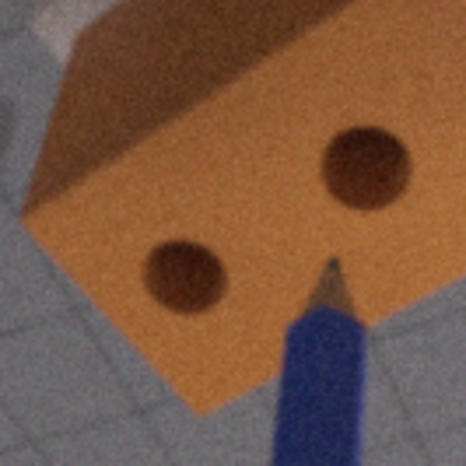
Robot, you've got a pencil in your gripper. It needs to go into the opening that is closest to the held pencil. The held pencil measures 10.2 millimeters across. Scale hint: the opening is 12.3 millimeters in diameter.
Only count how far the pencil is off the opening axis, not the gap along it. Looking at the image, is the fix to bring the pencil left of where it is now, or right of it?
The fix is to bring it right.
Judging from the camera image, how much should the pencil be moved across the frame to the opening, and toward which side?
2.9 mm toward the right
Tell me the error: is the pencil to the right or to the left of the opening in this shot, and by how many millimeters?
To the left, 2.9 millimeters
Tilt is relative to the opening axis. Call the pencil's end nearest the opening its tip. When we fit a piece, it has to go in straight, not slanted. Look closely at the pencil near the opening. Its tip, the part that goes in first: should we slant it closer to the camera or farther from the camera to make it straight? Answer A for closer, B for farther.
A
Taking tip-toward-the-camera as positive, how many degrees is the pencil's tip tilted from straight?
-2 degrees
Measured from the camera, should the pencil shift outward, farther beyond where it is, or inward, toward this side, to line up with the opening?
Outward
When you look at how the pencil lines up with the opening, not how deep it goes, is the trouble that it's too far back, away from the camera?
No
